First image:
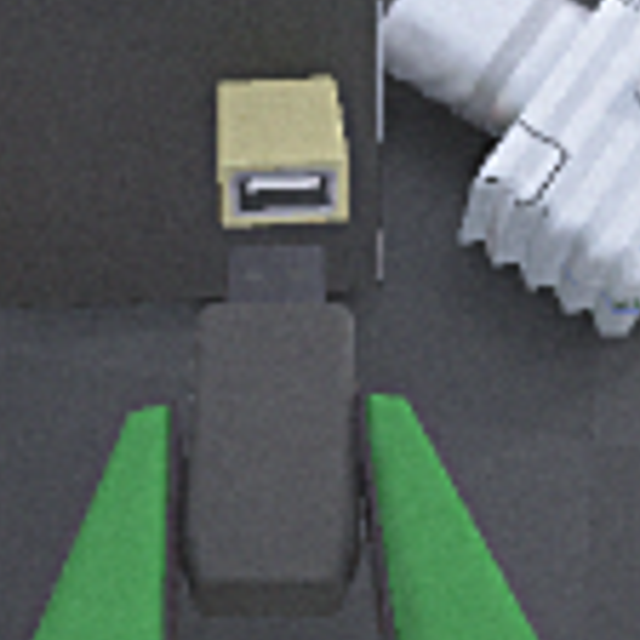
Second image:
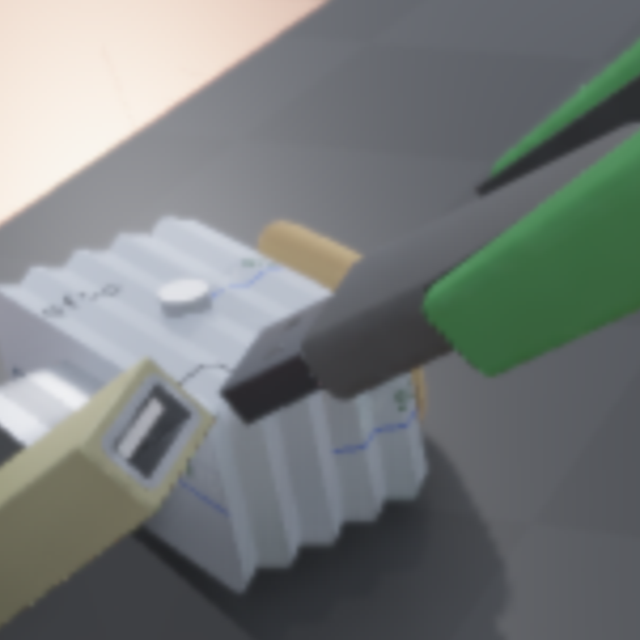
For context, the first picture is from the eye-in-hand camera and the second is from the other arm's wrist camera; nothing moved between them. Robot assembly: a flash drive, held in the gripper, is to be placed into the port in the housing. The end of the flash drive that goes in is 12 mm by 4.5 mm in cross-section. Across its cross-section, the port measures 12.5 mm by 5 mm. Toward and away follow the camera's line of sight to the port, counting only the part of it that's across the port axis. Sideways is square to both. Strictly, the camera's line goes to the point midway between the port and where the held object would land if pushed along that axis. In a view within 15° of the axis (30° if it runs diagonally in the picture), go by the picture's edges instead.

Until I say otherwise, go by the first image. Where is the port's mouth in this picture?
(283, 192)
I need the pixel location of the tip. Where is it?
(277, 258)
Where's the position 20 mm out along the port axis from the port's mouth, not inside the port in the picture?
(290, 272)
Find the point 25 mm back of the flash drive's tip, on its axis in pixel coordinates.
(273, 404)
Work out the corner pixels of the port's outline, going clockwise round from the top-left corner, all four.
(237, 179), (329, 174), (330, 206), (238, 211)
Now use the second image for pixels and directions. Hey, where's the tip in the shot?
(253, 376)
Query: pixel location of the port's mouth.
(152, 430)
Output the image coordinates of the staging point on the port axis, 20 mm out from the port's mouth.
(287, 328)
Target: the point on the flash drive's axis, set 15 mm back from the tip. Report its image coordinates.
(372, 319)
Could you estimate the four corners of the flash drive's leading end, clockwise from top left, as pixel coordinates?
(261, 327), (289, 361), (244, 428), (215, 393)
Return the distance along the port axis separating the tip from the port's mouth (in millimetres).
14
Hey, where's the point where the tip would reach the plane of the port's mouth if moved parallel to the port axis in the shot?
(158, 448)
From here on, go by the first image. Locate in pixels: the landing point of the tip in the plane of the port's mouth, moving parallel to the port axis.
(273, 202)
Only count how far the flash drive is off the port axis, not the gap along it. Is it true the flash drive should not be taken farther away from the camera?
Yes
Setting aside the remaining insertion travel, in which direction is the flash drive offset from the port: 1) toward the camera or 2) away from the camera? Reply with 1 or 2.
2
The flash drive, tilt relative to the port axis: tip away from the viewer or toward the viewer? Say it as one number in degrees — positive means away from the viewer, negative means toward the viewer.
-8
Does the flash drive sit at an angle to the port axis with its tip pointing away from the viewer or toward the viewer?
toward
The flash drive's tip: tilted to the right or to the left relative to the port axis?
right
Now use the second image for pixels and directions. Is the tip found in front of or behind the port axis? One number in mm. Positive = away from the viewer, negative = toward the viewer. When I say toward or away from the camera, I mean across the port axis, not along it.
-1
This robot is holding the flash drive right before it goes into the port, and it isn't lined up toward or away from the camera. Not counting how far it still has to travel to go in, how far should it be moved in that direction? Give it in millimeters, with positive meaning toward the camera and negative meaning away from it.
-1 mm
